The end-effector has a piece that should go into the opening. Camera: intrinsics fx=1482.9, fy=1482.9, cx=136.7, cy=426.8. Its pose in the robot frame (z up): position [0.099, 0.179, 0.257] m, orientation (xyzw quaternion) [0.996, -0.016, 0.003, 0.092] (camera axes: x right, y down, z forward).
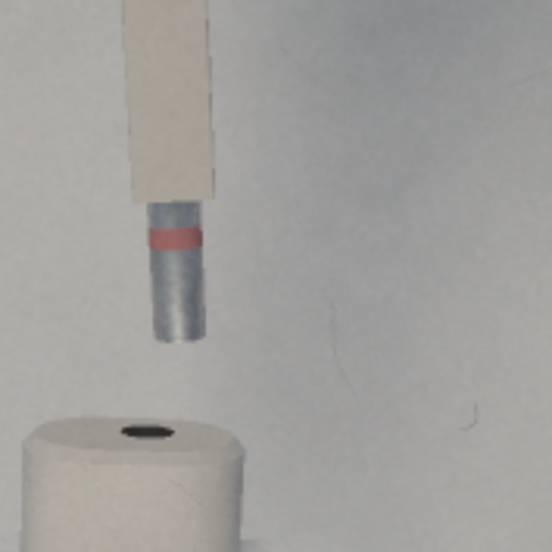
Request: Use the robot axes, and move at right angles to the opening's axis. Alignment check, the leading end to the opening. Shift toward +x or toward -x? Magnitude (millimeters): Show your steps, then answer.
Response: Move to the right ≈ -3.2 mm, along [1.00, -0.06, 0.03]
Move further from the camera ≈ -0.8 mm, along [0.04, 0.06, -1.00]
x: -3.2 × 1.0 + -0.8 × 0.04 = -3.2 mm
Final answer: 3.2 mm -x

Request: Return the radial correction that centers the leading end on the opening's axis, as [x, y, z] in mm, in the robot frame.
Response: [-3.2, 0.2, 0.7]

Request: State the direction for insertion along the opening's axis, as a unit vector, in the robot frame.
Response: [-0.06, -1.00, -0.06]

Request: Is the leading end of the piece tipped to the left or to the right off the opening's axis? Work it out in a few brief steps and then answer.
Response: Leading end at [180, 337]
30 mm back along its center line: [166, 51]
If it were straight, that would be at [191, 51]
The difference has a component of 25.2 px to the left
At about 9.7 px/mm, that's 25.2 / 9.7 = 2.6 mm
Its back end leans asin(2.6 / 30) = 5° that way, so its leading end points to the right
Final answer: Right

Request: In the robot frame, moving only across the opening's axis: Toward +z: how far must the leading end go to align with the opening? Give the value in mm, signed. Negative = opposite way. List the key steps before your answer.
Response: Move to the right ≈ -3.2 mm, along [1.00, -0.06, 0.03]
Move further from the camera ≈ -0.8 mm, along [0.04, 0.06, -1.00]
z: -3.2 × 0.03 + -0.8 × -1.0 = 0.7 mm
Final answer: 0.7
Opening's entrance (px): [147, 431]
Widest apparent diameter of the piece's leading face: 52 px
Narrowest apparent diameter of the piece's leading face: 10 px
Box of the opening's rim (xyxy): [120, 425, 174, 438]
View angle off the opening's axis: 76°
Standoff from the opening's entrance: 10.4 mm
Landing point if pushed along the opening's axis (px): [176, 431]
